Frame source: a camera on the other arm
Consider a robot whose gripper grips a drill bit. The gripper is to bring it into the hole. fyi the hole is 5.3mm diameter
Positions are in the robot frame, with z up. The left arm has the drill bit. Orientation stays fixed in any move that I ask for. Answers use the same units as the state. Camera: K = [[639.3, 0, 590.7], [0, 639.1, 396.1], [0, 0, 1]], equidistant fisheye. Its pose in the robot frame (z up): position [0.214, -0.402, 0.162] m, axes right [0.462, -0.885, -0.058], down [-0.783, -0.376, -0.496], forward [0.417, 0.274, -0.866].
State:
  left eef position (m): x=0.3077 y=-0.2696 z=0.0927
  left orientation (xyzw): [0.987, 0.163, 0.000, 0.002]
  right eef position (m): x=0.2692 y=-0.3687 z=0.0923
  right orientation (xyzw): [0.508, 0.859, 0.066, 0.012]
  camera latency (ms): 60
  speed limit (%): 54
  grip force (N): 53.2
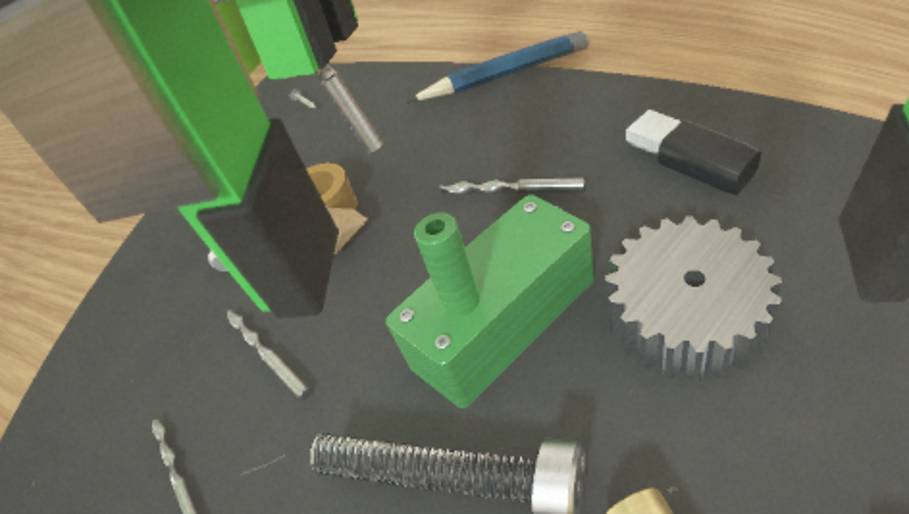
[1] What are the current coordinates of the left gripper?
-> x=0.3077 y=-0.2696 z=0.0927

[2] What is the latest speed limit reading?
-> 54%

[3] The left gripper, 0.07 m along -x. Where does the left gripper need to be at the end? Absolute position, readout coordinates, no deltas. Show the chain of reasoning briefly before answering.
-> Now at x=0.3077 y=-0.2696 z=0.0927
Move by x=-0.0700 y=0.0000 z=0.0000
x: 0.3077 - 0.0700 = 0.2377
y: -0.2696 + 0.0000 = -0.2696
z: 0.0927 + 0.0000 = 0.0927
So: x=0.2377 y=-0.2696 z=0.0927

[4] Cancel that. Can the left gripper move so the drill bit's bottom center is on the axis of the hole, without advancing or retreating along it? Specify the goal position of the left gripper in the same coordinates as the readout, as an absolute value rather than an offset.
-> x=0.2935 y=-0.2993 z=0.0927
